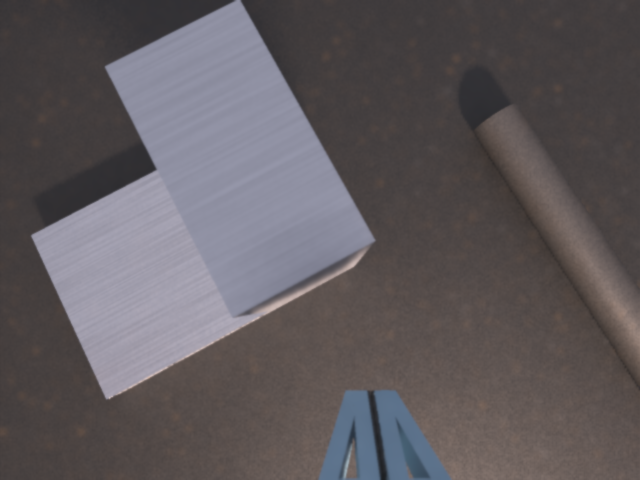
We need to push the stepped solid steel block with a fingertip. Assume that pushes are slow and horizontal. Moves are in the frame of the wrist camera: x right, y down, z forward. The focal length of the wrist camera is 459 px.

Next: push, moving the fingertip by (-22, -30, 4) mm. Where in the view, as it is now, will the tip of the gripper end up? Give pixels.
(275, 266)

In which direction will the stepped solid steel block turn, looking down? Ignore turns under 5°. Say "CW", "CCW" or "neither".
neither
